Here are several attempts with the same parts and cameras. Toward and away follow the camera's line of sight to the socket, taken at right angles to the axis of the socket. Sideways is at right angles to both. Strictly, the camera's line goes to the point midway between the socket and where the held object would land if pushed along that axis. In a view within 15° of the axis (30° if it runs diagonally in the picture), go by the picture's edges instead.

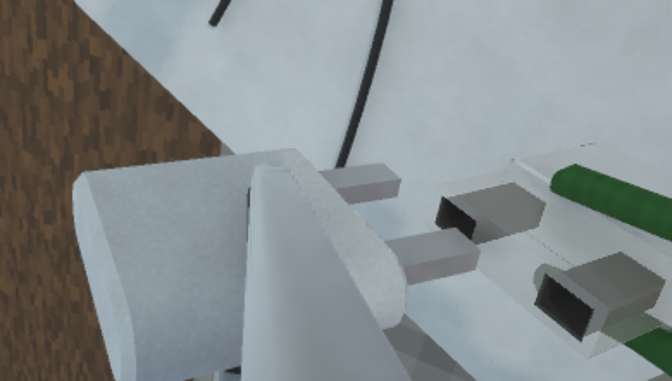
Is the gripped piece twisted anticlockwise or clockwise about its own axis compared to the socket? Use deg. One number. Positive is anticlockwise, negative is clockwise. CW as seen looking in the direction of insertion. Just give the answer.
0.0
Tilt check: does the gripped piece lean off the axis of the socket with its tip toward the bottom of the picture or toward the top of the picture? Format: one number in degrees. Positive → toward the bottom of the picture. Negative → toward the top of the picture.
3.2
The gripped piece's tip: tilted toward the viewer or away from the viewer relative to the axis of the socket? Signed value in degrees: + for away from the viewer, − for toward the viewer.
-3.7
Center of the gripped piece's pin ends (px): (426, 210)
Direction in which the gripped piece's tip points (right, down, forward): [0.92, -0.07, 0.39]

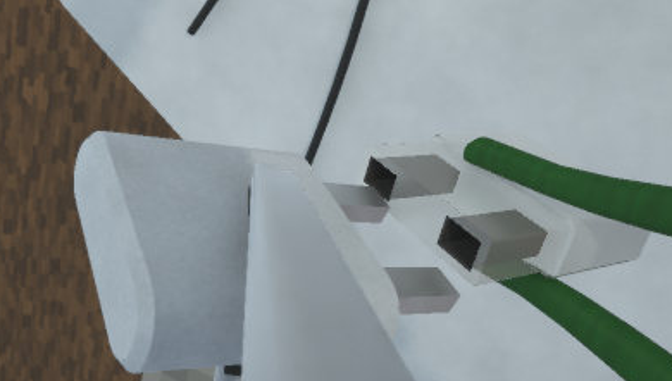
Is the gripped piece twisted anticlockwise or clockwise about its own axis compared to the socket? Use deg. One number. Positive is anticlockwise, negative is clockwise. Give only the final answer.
-8.8
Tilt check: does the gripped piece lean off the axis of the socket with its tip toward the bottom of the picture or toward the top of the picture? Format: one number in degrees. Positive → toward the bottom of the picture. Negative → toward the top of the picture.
7.4
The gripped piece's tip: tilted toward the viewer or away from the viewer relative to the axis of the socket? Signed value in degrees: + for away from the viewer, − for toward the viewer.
3.0
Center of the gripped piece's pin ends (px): (409, 244)
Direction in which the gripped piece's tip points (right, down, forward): [0.85, 0.14, 0.51]
